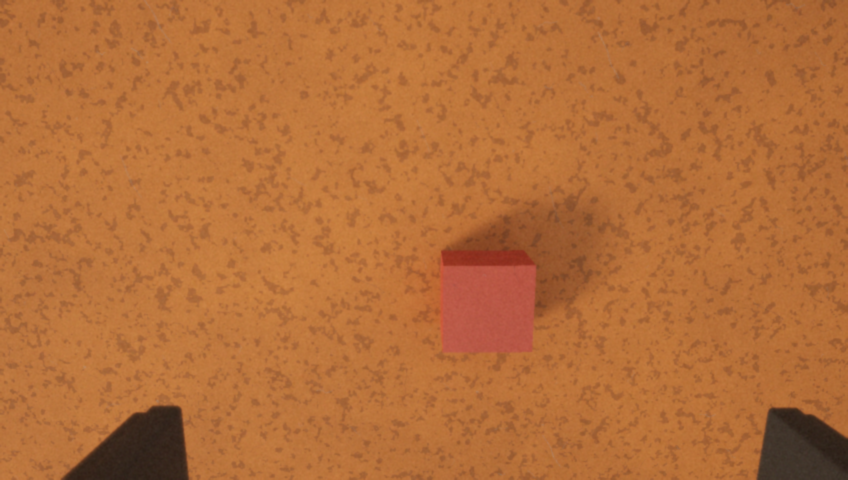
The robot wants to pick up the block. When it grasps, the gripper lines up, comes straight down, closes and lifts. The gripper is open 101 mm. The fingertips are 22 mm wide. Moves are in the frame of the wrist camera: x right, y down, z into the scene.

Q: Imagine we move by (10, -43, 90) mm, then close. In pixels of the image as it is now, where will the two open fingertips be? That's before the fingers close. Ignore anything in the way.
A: (334, 233) and (623, 235)

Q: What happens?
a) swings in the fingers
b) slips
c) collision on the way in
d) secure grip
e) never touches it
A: d

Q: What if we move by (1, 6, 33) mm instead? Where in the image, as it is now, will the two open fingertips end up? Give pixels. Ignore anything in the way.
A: (254, 434) and (673, 435)

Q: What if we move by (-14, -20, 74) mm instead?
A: (249, 303) and (565, 305)
